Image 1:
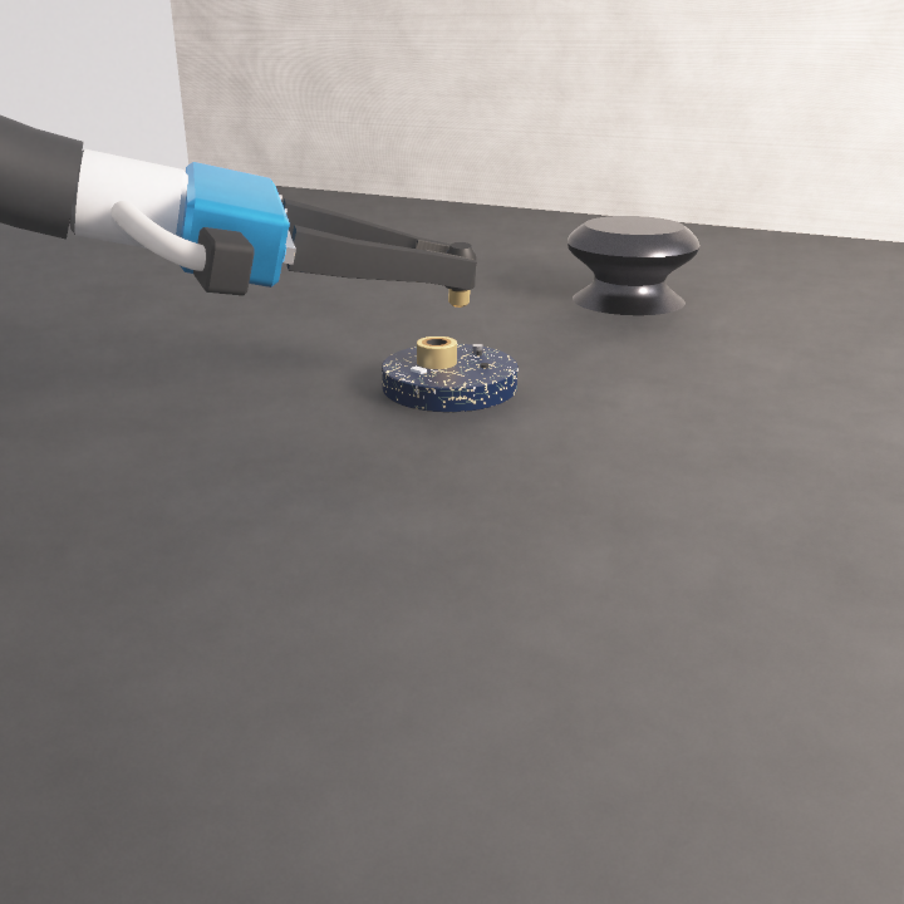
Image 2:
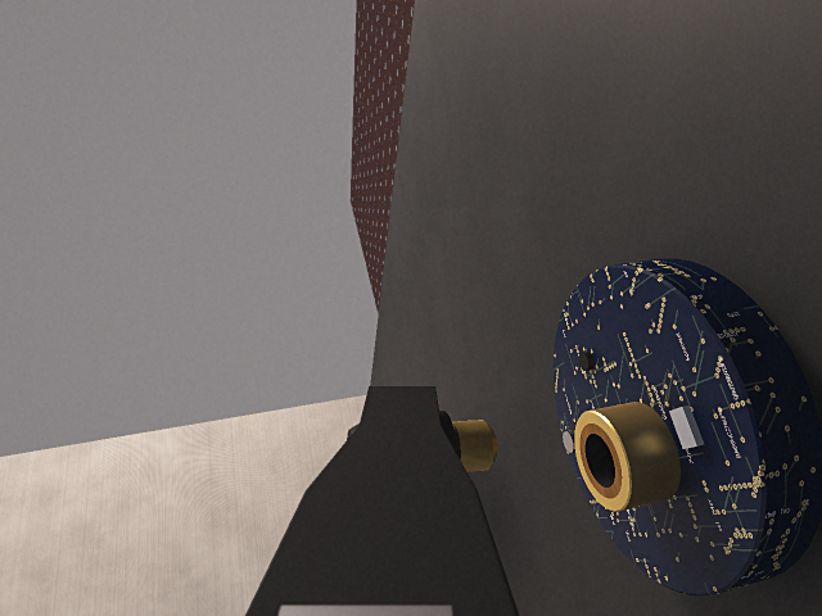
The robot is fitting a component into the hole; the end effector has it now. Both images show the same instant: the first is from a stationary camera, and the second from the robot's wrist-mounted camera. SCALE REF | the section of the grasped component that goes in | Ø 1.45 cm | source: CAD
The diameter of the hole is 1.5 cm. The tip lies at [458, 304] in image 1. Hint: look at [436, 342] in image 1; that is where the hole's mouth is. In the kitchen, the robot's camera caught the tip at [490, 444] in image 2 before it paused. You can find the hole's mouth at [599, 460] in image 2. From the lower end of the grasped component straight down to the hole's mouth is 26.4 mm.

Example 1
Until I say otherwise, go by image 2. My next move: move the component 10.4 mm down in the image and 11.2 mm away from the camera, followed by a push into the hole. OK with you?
Not yet. That move goes the wrong way. Tilt the component's tail end 6° down in the image and 4° away from the camera, pivoting on its tip. Shift the component 10.4 mm down in the image and 11.2 mm towards the camera. Then slide it straight in.
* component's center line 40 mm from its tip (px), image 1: [461, 247]
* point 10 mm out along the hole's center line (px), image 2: [567, 467]
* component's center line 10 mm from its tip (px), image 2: [458, 446]
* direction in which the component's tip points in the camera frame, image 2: [0.97, -0.01, 0.25]
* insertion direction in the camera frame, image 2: [0.97, -0.13, 0.22]
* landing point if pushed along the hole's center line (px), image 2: [571, 428]
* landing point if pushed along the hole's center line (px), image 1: [458, 341]
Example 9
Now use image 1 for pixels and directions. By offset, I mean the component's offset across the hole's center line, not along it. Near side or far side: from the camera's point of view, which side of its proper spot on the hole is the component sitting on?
Far side
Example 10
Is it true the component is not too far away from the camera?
No
